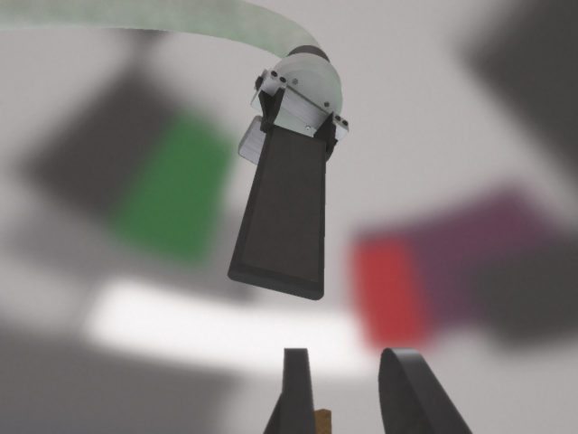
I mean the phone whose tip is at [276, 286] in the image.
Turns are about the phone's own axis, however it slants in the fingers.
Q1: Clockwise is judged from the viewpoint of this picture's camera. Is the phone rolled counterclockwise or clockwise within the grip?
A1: counterclockwise
